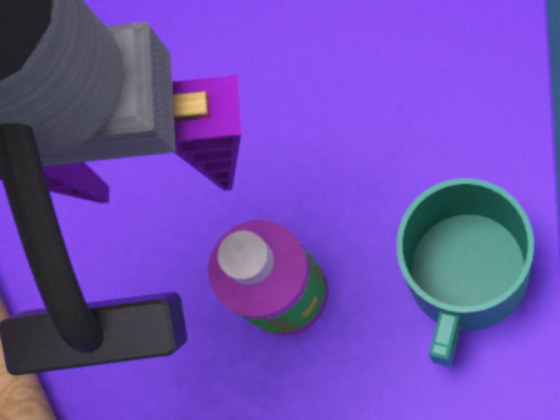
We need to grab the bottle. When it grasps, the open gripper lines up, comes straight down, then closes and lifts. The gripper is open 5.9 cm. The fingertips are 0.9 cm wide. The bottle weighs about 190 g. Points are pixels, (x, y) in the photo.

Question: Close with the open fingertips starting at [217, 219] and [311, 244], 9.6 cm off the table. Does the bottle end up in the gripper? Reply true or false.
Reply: false
